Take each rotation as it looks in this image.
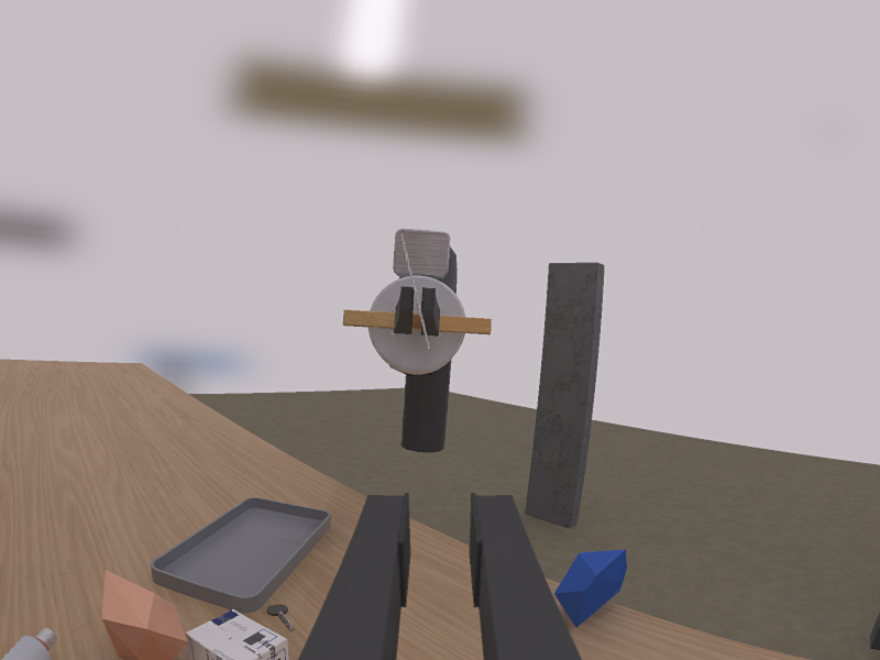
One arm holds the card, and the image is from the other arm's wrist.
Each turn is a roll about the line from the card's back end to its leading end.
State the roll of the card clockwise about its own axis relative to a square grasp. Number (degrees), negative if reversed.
-17
